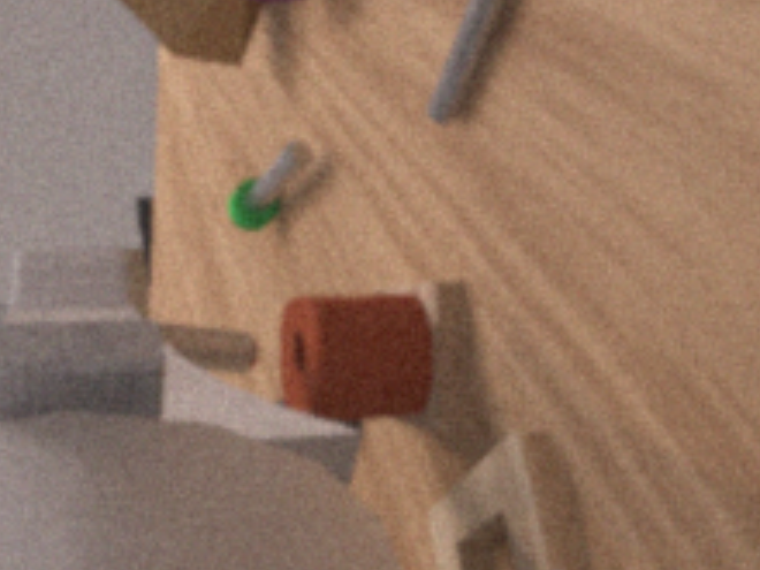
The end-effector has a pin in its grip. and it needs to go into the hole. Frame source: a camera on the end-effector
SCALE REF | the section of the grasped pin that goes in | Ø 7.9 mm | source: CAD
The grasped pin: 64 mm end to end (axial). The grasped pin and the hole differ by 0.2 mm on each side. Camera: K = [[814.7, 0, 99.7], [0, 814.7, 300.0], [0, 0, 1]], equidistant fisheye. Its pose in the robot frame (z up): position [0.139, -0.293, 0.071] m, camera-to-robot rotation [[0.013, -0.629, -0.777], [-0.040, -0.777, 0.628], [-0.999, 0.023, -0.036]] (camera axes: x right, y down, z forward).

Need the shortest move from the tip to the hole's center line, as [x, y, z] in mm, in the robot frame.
[0.0, 0.0, 0.0]

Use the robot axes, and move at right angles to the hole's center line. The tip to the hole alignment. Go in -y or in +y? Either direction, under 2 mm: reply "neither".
neither

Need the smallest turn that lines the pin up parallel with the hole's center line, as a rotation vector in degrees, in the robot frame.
[4, -8, 0]

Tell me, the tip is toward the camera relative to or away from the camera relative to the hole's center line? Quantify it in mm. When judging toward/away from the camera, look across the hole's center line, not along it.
Unclear from this view: probably between 5.0 mm toward and 6.0 mm away. A closer look or another angle would help.

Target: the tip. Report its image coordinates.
(253, 354)

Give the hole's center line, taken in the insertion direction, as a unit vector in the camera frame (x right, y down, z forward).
[1.00, -0.02, 0.04]

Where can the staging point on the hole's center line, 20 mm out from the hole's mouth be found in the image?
(194, 356)

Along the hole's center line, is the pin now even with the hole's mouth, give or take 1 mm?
no

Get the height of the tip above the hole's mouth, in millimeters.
8.7 mm

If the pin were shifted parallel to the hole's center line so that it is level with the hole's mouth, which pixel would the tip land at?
(298, 352)
